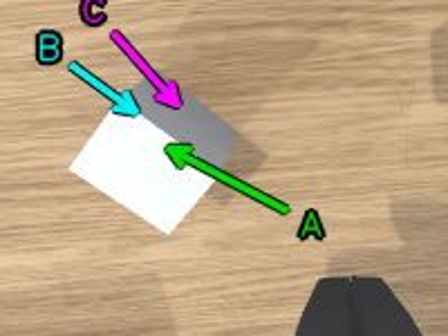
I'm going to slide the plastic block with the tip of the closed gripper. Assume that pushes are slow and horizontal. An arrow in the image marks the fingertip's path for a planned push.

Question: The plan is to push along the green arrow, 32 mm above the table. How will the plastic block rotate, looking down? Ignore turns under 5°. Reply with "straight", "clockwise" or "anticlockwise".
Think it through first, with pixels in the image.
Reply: The push goes from (285, 210) to (169, 148).
In the image, it goes mostly left.
The center of mass is at (161, 147). Projected to the push's height, it's at (156, 155).
The push's line passes above the center of mass.
Pushing left, above the center of mass, turns it counterclockwise.
Answer: anticlockwise
